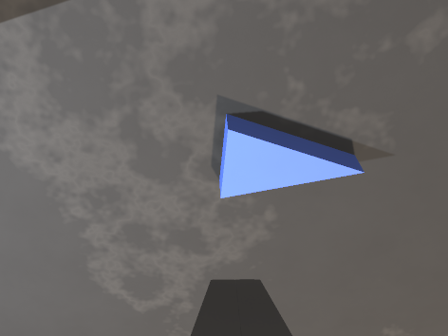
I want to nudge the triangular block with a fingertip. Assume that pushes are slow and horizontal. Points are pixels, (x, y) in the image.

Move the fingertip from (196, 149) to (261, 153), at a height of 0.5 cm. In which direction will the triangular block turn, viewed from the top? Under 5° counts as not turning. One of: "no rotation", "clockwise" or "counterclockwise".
no rotation

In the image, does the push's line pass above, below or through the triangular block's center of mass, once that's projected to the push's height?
Through it

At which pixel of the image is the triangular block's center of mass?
(269, 159)

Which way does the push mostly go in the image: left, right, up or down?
right
